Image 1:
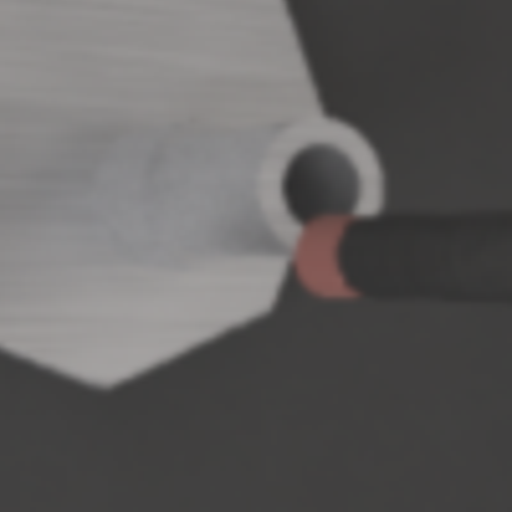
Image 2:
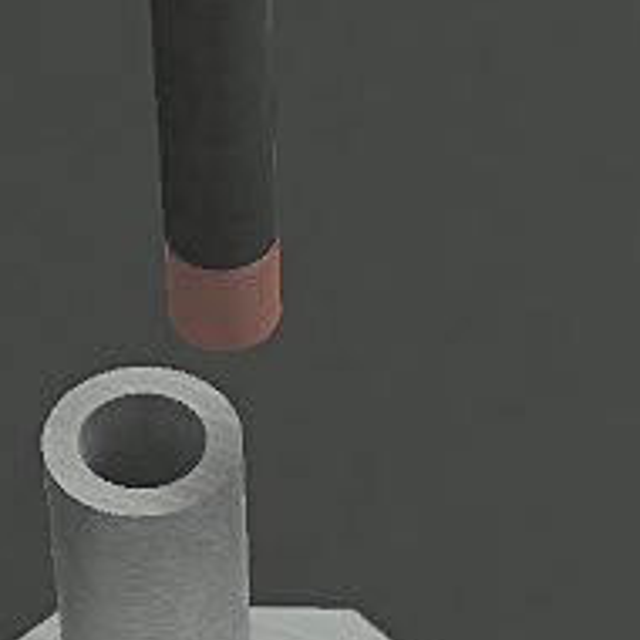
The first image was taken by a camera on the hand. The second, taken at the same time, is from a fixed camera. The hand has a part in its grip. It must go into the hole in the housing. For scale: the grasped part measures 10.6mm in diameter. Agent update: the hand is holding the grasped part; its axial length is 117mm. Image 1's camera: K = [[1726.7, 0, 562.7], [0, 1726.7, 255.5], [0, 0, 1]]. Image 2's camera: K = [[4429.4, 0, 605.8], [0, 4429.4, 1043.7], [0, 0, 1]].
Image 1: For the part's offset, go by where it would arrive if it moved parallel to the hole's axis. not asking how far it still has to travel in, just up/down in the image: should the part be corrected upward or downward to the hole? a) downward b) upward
b
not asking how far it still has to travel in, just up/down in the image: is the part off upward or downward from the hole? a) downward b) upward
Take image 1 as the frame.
a
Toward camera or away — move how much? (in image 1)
5.2 mm away from the camera.
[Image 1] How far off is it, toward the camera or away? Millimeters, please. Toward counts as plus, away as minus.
+5.2 mm
